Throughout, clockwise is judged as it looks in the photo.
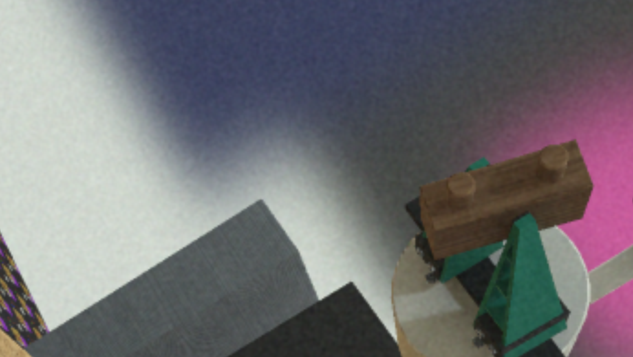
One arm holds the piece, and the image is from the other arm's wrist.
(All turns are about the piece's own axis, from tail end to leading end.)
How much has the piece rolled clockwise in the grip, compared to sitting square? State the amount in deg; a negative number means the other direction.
17
